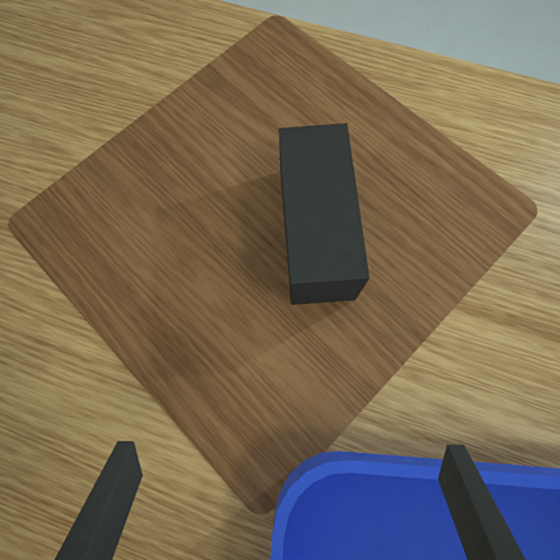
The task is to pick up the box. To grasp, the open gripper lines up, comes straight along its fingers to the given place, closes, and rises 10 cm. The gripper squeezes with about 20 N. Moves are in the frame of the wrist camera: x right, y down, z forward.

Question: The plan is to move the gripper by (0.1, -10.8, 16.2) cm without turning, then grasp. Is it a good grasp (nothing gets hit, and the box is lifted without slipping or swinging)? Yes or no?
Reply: No
